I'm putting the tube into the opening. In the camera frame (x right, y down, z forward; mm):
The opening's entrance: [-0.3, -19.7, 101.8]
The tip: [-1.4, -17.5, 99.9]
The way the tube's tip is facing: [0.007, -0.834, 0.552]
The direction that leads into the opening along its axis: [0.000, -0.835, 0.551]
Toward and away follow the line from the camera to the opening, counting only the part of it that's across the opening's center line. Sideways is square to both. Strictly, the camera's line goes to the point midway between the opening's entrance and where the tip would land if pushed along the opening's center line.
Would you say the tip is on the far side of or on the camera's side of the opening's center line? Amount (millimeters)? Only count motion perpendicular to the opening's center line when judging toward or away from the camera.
0 mm

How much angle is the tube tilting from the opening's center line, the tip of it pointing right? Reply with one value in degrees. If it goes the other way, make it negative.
0

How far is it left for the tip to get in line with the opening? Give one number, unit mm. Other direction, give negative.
-1
